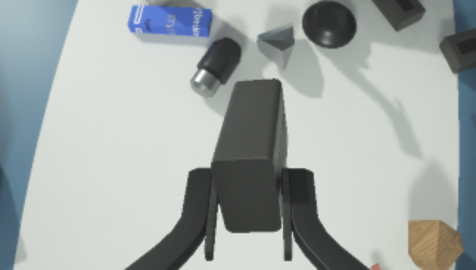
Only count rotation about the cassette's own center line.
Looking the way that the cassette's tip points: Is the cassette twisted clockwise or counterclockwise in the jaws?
counterclockwise

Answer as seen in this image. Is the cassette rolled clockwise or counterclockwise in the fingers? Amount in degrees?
7 degrees counterclockwise
